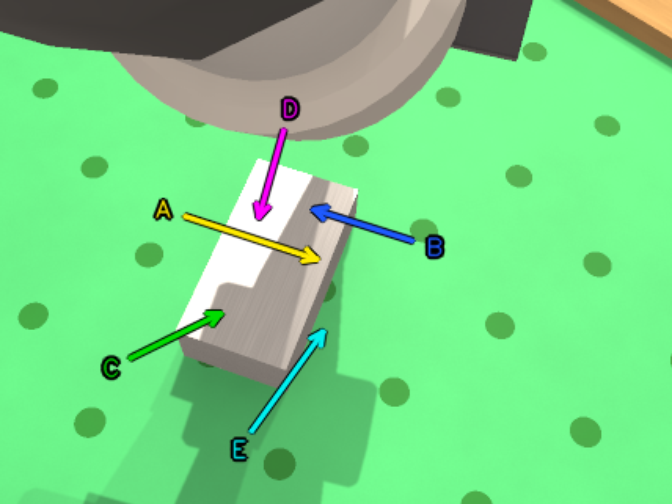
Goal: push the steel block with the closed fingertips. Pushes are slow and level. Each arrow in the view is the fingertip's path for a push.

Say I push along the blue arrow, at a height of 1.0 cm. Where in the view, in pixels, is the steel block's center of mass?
[272, 271]

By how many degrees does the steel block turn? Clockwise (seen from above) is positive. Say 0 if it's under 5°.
-25
